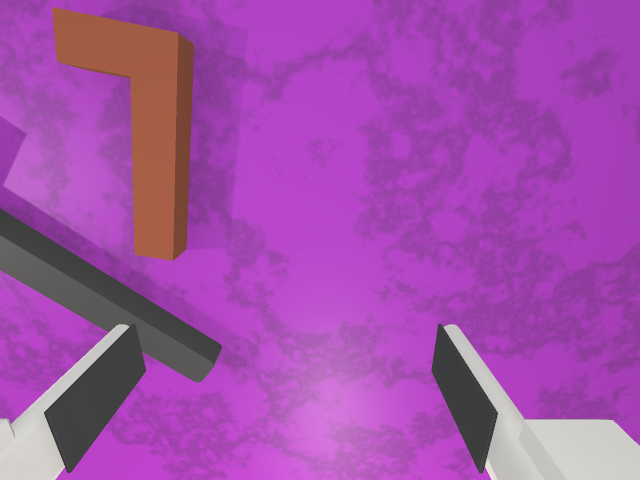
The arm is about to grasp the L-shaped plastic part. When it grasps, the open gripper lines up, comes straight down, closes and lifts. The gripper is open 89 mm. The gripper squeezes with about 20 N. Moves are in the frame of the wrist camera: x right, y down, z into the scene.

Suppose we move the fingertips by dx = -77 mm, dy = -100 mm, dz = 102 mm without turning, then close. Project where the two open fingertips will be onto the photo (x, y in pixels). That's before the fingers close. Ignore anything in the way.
[115, 135] and [254, 135]

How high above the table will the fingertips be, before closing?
7 mm

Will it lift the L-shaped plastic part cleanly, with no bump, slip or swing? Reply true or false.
true
